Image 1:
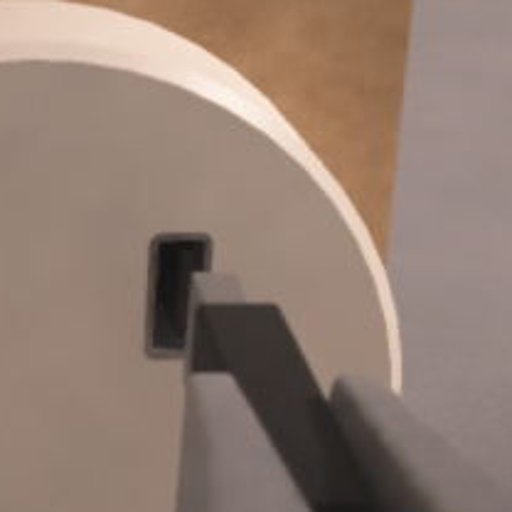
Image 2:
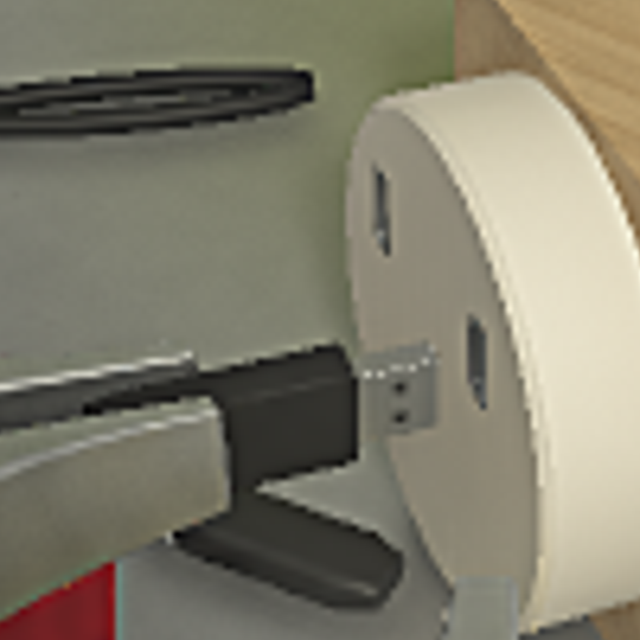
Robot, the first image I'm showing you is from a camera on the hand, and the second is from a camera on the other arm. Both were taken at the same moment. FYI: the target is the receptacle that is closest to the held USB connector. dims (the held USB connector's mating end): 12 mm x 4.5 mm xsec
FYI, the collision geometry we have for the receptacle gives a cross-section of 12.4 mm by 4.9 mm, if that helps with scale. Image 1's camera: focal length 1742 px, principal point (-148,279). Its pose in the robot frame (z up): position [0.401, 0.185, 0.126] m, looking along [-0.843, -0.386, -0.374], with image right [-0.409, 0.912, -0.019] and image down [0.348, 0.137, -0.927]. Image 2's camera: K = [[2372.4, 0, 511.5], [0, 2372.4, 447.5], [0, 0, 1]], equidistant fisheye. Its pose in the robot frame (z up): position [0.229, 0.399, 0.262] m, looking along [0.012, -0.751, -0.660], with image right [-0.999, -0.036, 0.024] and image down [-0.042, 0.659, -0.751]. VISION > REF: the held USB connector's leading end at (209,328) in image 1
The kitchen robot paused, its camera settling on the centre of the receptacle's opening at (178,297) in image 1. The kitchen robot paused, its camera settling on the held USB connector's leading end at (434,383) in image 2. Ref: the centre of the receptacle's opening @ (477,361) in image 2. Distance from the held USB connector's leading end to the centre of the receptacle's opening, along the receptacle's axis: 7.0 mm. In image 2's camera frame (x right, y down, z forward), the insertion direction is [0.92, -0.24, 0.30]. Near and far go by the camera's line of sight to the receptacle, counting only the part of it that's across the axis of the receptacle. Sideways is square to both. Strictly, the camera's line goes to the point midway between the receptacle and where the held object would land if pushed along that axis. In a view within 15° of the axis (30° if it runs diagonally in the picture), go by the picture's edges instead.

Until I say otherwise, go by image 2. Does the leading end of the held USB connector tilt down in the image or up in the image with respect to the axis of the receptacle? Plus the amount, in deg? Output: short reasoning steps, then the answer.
Leading end at (434,383)
20 mm back along its center line: (293,415)
If it were straight, that would be at (294,417)
The difference has a component of 2.8 px up in the image
At about 7.49 px/mm, that's 2.8 / 7.49 = 0.4 mm
Its rear end leans asin(0.4 / 20) = 1° that way, so its leading end points down in the image
=> Down, 1°

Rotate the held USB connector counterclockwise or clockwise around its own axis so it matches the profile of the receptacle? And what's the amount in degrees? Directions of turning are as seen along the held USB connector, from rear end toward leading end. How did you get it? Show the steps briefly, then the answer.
Across its leading end, its midline runs from (434,416) to (434,349)
Matched to the receptacle, that would run from (434,416) to (434,348)
So it's rolled about 1° clockwise
=> Counterclockwise, 1°

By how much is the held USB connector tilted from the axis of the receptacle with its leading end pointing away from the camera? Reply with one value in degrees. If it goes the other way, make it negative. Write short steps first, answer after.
If it were straight, the held USB connector would be seen about 74° from end-on
It's seen about 76° from end-on
Its rear end leans 76 - 74 = 2° farther from the camera, so its leading end points closer to the camera
=> -2

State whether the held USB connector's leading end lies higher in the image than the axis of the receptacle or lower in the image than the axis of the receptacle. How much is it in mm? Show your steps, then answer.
Leading end at (434,383), receptacle at (477,361)
Gap along the axis ≈ 7.0 mm
Pushed straight in, it lands at (482,371)
Its miss has a component of 11.2 px down in the image
Scale that way ≈ 7.31 px/mm
Offset = 11.2 / 7.31 = 1.5 mm
=> Lower, 1.5 mm

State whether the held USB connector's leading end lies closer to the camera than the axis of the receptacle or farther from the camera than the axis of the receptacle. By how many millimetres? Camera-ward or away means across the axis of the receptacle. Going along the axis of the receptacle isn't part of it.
Closer, 1.0 mm

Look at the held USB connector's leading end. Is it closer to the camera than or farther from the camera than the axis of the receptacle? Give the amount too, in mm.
Closer, 1.0 mm
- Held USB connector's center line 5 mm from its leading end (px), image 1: (217,349)
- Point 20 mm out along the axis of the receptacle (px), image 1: (218,380)
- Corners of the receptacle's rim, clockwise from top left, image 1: (157,240), (205,239), (198,351), (151,352)
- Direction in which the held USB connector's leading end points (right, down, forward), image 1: [0.03, -0.38, 0.92]
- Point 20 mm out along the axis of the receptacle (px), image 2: (339,394)
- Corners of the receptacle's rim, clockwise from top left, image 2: (471,315), (484,336), (483,406), (470,385)
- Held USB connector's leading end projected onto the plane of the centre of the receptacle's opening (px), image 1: (195,300)
